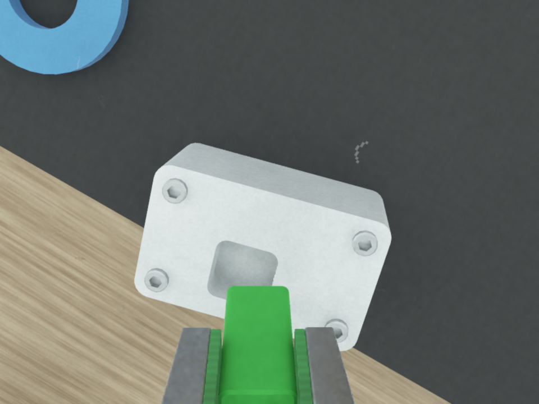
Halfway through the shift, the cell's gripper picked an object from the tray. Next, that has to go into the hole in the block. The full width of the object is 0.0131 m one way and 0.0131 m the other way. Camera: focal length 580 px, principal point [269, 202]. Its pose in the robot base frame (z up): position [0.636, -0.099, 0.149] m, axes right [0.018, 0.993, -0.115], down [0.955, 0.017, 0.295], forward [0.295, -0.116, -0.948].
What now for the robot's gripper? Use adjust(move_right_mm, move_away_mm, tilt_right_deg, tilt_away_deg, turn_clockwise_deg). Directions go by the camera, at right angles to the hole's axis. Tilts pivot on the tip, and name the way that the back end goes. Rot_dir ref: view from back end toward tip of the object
adjust(-5.9, -0.3, -10, -8, 13)
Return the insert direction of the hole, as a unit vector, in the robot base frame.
[0.00, 0.00, -1.00]
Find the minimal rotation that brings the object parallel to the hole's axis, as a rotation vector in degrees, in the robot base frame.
[7, -10, 0]
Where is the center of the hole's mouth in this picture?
[241, 274]
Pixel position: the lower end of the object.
[257, 309]
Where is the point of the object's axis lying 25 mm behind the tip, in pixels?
[257, 398]
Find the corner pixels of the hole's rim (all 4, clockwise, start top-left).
[218, 237], [280, 255], [265, 310], [204, 293]
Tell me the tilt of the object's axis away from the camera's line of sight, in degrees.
38°
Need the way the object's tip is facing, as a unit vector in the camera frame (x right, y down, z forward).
[-0.02, -0.46, 0.89]
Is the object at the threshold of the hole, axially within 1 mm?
No
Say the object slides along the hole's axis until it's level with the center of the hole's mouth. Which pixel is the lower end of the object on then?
[265, 283]
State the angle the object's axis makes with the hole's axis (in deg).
13°
